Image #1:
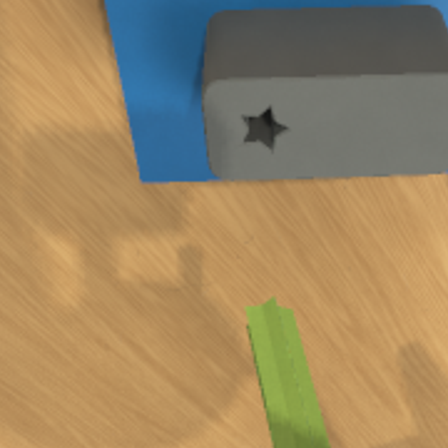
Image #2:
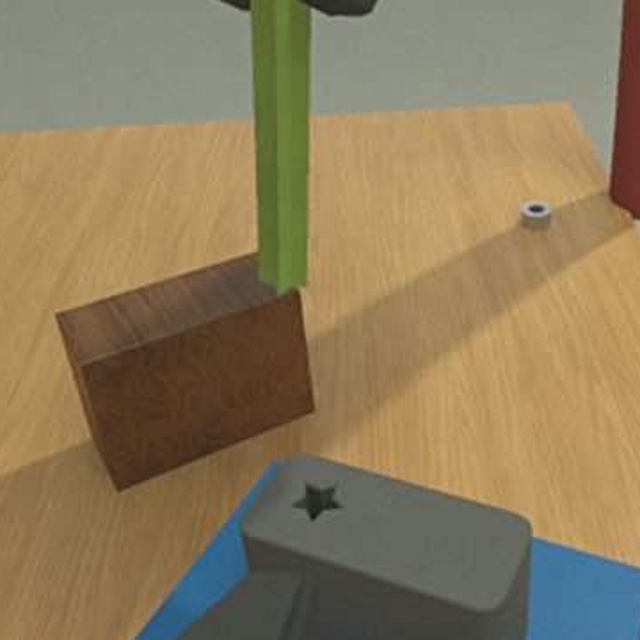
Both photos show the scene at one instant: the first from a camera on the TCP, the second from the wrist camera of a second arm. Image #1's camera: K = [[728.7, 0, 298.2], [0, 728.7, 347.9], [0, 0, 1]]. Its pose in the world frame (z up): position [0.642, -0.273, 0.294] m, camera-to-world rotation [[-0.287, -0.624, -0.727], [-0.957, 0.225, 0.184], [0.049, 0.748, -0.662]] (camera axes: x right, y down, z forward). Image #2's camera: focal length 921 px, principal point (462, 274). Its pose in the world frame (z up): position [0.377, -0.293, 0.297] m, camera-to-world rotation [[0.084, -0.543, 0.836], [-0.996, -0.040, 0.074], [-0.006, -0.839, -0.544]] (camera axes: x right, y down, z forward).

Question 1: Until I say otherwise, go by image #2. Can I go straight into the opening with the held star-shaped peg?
Not yet. Swing the held star-shaped peg's rear end 5.3 degrees to the left and 8.8 degrees away from the viewer, pivoting on its leading end. Move the held star-shaped peg 0.7 mm to the right. Then push it straight in.
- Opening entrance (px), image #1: (263, 130)
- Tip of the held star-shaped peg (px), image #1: (266, 313)
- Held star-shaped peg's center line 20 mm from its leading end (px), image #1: (286, 392)
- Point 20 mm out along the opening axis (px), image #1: (264, 174)
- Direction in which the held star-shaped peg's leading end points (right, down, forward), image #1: [-0.21, -0.78, 0.59]
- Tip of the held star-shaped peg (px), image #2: (284, 279)
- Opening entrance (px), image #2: (316, 499)
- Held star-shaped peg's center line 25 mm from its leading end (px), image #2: (284, 183)
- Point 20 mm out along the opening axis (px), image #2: (309, 441)
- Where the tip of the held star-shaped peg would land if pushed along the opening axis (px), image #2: (314, 501)
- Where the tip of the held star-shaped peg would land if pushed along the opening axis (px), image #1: (261, 132)
